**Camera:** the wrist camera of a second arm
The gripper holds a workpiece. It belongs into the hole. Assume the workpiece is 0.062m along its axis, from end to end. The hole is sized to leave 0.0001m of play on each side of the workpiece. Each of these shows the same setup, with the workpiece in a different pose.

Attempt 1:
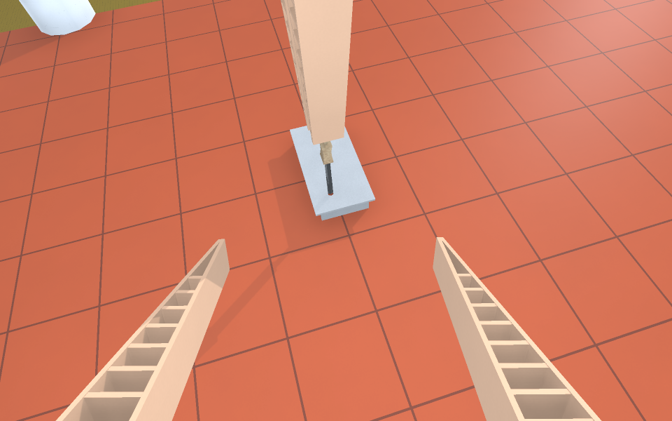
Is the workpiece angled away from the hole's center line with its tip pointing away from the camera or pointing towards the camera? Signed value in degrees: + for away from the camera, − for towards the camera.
0
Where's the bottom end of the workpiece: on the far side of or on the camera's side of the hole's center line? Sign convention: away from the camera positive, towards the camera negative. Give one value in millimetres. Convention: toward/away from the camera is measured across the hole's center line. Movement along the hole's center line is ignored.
0.0
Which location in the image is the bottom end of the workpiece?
(330, 191)
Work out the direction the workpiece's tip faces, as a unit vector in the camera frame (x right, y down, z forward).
[0.05, 0.55, 0.83]
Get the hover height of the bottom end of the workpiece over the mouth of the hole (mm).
1.4

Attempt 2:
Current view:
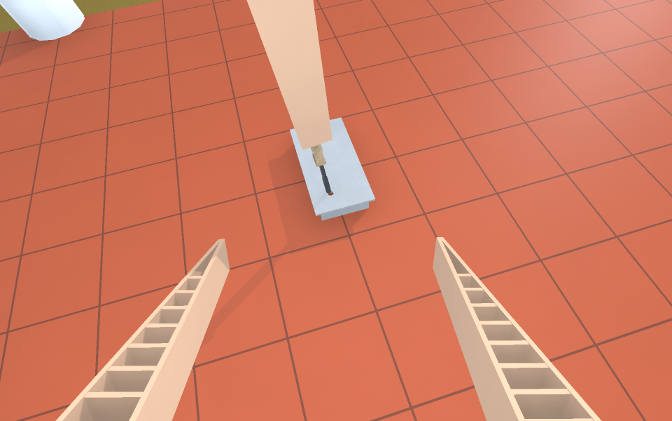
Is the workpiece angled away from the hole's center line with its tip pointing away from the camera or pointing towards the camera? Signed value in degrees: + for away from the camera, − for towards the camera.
2
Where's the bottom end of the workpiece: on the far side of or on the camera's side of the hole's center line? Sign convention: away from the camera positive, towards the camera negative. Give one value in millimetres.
1.6
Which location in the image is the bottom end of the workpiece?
(328, 191)
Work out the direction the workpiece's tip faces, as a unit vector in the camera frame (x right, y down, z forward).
[0.14, 0.51, 0.85]
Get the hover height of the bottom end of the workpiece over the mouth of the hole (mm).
0.3

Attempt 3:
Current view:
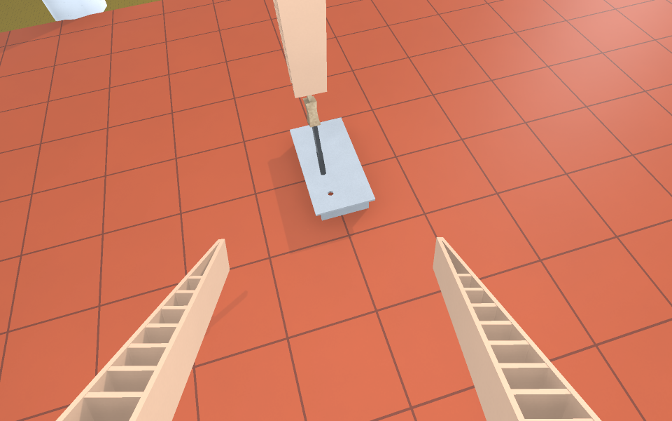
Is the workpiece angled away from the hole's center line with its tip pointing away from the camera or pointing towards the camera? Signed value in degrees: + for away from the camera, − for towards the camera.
-19
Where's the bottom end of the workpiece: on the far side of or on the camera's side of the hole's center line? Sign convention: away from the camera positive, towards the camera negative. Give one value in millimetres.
-0.9
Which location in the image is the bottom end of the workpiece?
(323, 173)
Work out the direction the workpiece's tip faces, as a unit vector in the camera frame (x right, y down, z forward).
[0.14, 0.79, 0.60]
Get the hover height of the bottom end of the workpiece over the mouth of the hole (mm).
21.5

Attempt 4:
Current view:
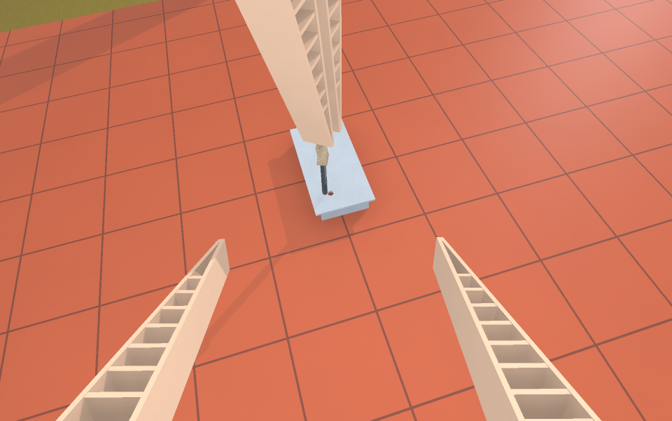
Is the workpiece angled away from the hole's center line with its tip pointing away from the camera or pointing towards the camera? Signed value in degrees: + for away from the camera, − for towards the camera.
1
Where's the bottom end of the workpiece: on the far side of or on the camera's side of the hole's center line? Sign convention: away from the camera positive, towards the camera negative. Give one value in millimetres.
-0.5
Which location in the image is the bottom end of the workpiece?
(325, 192)
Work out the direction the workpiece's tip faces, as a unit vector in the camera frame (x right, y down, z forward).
[0.01, 0.54, 0.84]
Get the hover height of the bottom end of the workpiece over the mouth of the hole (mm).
1.9

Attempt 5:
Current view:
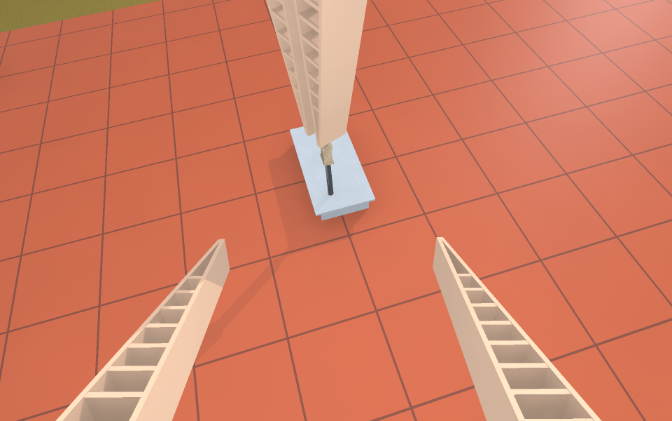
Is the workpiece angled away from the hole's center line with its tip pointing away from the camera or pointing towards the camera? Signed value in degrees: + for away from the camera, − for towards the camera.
0
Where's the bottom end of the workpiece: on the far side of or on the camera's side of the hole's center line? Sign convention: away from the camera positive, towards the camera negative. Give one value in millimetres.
0.0
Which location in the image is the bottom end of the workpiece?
(330, 193)
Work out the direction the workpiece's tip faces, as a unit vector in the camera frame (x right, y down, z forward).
[0.05, 0.55, 0.83]
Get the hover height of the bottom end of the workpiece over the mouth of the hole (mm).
0.2

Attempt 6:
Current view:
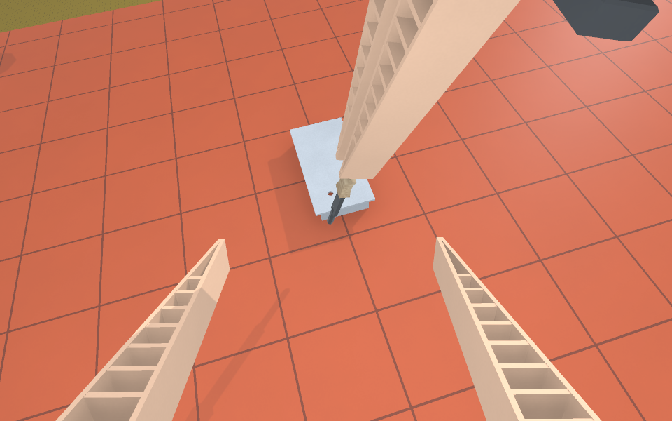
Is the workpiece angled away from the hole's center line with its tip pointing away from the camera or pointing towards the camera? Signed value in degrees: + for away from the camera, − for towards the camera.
3
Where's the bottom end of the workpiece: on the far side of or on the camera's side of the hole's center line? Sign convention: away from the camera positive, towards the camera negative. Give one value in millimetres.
-25.8
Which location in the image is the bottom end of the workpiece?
(329, 222)
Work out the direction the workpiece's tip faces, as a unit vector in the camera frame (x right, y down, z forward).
[-0.22, 0.52, 0.82]
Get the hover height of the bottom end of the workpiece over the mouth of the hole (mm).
7.2

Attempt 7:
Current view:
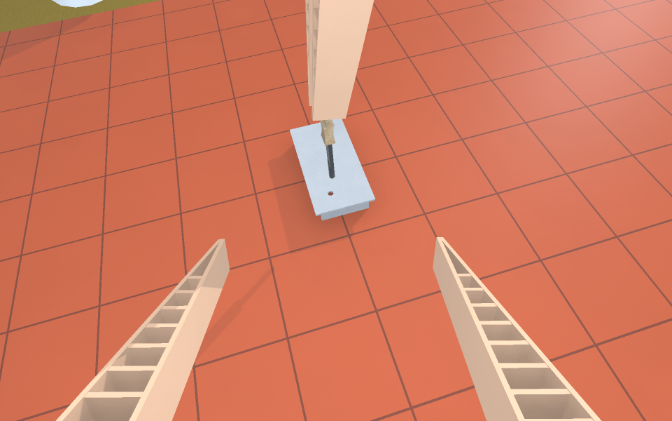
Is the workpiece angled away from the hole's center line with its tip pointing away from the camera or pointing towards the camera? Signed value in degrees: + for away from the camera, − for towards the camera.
0
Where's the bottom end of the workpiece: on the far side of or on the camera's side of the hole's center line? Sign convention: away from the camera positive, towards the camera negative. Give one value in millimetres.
1.6
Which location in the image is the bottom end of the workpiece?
(332, 176)
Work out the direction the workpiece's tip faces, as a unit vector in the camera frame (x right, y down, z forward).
[0.05, 0.55, 0.83]
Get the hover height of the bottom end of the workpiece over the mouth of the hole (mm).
14.7

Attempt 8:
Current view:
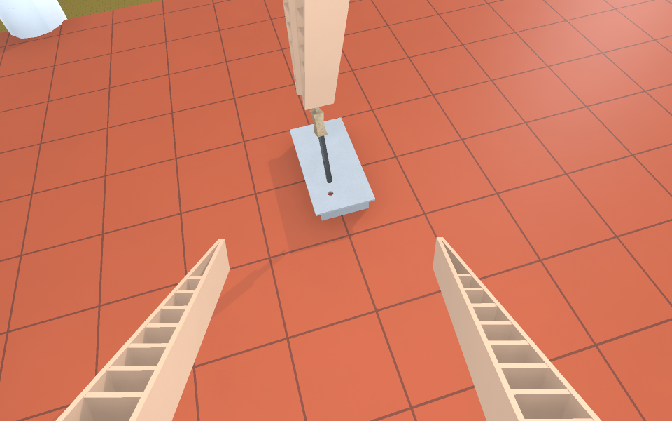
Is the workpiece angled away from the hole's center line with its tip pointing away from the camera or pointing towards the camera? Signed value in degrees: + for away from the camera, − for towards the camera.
-22
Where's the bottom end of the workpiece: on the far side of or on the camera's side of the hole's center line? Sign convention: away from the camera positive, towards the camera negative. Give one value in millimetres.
1.9
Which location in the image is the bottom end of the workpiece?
(329, 181)
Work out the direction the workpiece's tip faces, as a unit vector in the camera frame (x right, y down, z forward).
[0.15, 0.81, 0.56]
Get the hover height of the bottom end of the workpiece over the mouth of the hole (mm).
9.5
